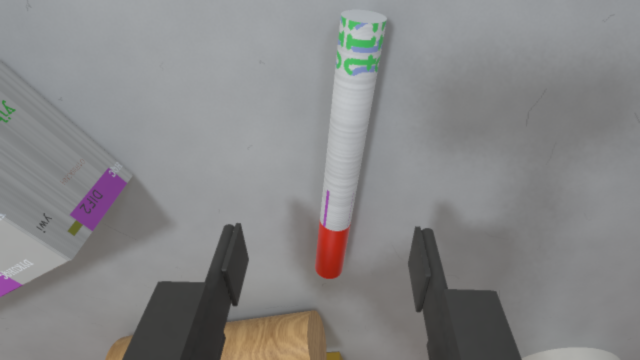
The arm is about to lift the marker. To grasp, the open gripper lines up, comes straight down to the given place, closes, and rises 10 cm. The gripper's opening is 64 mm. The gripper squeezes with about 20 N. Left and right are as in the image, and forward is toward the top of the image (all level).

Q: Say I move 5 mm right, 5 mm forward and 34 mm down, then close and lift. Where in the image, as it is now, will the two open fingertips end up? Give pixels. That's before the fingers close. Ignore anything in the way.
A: (270, 178) and (412, 180)

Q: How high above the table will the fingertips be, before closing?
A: 15 mm

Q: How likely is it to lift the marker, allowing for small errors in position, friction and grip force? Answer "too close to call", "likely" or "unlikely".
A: unlikely

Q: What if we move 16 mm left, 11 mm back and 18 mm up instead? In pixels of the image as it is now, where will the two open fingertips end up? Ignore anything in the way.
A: (197, 295) and (369, 300)

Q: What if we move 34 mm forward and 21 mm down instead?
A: (245, 138) and (417, 139)

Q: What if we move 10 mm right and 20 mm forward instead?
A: (266, 204) and (448, 207)

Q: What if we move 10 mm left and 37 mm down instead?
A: (241, 181) and (378, 183)

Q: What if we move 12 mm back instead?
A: (249, 260) and (406, 264)

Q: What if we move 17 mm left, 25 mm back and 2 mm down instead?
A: (215, 275) and (361, 279)

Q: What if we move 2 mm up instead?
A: (244, 245) and (411, 249)

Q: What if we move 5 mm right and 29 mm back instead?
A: (265, 285) and (412, 289)
